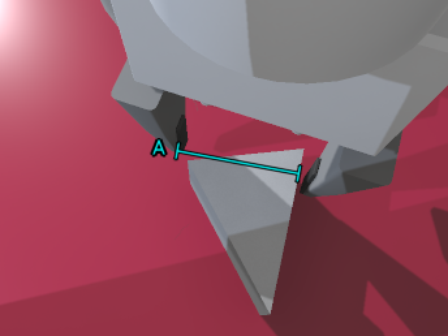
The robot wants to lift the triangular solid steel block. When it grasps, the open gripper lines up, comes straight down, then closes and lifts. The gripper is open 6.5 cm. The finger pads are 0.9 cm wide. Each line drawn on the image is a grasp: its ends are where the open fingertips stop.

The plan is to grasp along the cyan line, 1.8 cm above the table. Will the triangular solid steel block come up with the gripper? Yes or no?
No
